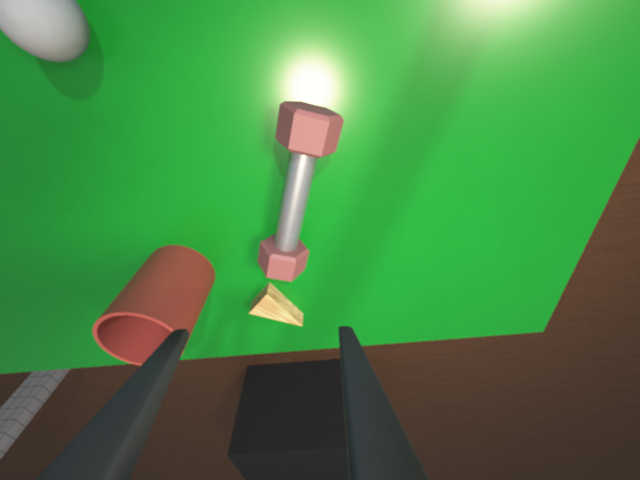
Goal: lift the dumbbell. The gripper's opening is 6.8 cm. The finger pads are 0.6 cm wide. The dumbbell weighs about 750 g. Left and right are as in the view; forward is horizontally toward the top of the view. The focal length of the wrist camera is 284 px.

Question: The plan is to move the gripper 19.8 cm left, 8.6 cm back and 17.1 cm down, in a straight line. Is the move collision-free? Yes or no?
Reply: No

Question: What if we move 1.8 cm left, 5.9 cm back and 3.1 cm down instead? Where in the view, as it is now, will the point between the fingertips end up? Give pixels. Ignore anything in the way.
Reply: (253, 351)
